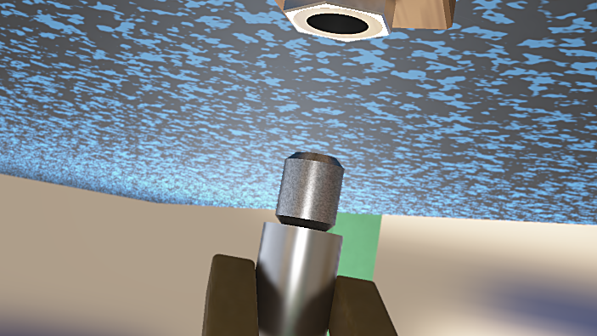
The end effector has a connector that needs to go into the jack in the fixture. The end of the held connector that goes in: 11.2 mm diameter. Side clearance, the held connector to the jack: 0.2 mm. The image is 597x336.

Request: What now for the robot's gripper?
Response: It's lined up and straight, so push it straight in.

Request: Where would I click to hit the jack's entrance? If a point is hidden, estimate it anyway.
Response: [337, 24]

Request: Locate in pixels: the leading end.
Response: [315, 156]

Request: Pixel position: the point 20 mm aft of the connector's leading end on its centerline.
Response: [297, 260]

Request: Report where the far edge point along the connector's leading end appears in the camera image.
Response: [315, 159]

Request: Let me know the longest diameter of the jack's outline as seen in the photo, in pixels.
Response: 62

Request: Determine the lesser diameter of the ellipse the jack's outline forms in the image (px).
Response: 20

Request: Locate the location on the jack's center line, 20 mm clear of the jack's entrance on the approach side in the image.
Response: [320, 126]

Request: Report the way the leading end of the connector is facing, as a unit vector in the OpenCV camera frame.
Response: [0.18, -0.98, 0.08]

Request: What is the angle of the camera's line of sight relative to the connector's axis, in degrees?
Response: 82

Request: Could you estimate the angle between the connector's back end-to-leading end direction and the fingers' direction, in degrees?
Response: 69

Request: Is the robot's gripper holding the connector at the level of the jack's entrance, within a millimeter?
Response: no

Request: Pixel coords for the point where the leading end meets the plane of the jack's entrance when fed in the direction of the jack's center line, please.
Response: [337, 24]

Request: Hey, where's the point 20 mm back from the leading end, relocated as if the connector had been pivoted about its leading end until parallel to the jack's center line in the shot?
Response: [299, 261]
